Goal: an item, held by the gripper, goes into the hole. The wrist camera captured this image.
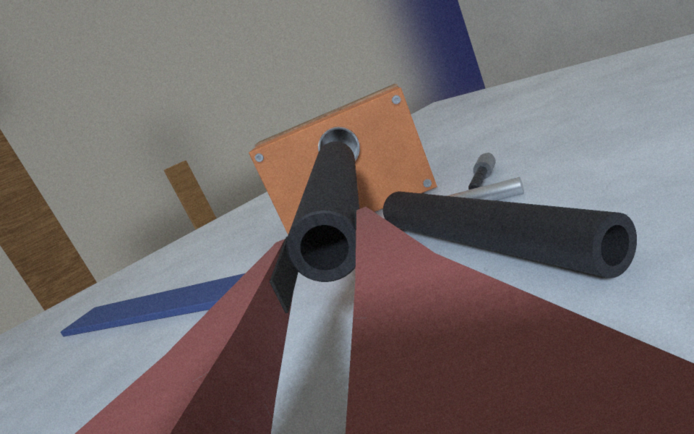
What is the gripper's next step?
It's lined up and straight, so slide it straight in.
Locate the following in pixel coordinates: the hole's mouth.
(338, 148)
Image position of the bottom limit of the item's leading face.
(335, 179)
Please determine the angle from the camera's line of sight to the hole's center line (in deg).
9°
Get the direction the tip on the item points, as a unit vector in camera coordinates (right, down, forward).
[0.00, -0.30, 0.96]
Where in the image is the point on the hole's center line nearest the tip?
(337, 160)
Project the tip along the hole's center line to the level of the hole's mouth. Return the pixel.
(337, 148)
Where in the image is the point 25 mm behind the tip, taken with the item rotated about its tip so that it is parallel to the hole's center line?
(334, 169)
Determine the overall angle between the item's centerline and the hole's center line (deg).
0°
